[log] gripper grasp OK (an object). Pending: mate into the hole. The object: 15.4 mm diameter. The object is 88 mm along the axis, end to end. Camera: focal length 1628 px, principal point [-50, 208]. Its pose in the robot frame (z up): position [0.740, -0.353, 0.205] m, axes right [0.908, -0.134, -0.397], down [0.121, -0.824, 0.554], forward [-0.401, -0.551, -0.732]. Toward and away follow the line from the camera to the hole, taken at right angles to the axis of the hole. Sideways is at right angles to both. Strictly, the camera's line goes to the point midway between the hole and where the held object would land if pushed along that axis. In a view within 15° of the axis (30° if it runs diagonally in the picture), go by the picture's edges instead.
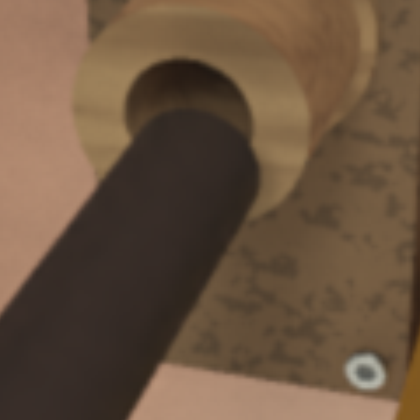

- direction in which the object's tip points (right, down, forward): [0.41, -0.46, 0.79]
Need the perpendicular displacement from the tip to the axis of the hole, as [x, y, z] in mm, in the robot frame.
[-3.3, 2.0, -0.2]
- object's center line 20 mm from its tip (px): [137, 254]
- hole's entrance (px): [187, 120]
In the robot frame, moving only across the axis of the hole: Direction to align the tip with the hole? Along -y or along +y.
+y
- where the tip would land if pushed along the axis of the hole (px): [215, 138]
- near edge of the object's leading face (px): [228, 121]
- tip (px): [194, 170]
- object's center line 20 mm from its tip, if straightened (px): [137, 254]
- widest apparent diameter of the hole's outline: 135 px
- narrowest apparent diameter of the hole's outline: 116 px
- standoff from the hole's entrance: 8.5 mm
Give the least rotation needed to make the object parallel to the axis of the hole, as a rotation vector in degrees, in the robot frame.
[0, 0, 0]
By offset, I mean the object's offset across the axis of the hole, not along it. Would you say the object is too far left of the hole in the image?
No
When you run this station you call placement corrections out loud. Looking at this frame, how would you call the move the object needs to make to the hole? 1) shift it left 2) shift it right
1
